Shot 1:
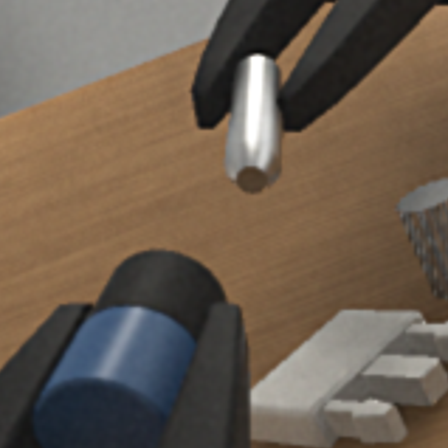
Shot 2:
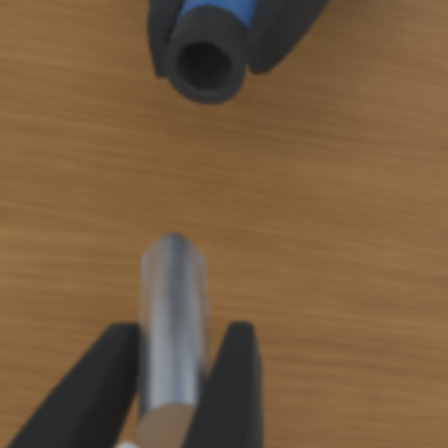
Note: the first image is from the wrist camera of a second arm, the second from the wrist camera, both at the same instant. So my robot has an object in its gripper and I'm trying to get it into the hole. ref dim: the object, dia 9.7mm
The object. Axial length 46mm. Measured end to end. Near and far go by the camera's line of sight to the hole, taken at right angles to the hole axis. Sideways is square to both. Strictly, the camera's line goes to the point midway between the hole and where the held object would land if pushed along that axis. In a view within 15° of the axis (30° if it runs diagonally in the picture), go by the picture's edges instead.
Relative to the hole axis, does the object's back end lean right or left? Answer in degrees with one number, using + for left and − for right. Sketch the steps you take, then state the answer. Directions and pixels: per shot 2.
Tip at (172, 246)
30 mm back along its center line: (175, 356)
If it were straight, that would be at (138, 360)
The difference has a component of 33.4 px right
At about 7.42 px/mm, that's 33.4 / 7.42 = 4.5 mm
Its back end leans asin(4.5 / 30) = 9° that way, so its tip points left
=> -9
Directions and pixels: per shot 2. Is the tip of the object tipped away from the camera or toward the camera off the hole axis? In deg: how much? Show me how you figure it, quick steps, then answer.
Tip at (172, 246)
30 mm back along its center line: (175, 356)
If it were straight, that would be at (138, 360)
The difference has a component of 12.2 px toward the camera
At about 5.42 px/mm, that's 12.2 / 5.42 = 2.3 mm
Its back end leans asin(2.3 / 30) = 4° that way, so its tip points away from the camera
=> 4 degrees away
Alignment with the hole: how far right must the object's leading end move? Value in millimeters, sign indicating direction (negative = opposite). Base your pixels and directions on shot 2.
-3.9
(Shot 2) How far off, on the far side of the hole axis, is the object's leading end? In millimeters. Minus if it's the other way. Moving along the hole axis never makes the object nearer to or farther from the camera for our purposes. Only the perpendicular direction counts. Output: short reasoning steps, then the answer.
Shot 2: tip at (172, 246), hole at (204, 68)
Shot 1: tip at (252, 179), hole at (168, 301)
Let g be the gap along the axis, d the offset away from shot 2's camera, and s the offset to the right in shot 2
s ≈ 3.9 mm
In shot 2 it looks 28.5 mm out along the axis: 0.43 g + 0.9 d - 0.02 s = 28.5
In shot 1 it looks 24.5 mm out along the axis: 0.58 g - 0.44 d - 0.68 s = 24.5
Solving: g = 52.0 mm, d = 6.9 mm
=> 6.9
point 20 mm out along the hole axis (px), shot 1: (203, 229)
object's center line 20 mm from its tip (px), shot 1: (255, 132)
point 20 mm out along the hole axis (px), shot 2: (189, 114)
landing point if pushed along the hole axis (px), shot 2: (214, 105)
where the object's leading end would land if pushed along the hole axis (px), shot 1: (174, 350)
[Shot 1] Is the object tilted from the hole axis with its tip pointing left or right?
right
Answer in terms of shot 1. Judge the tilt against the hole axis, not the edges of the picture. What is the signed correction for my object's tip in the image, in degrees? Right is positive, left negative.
-8°
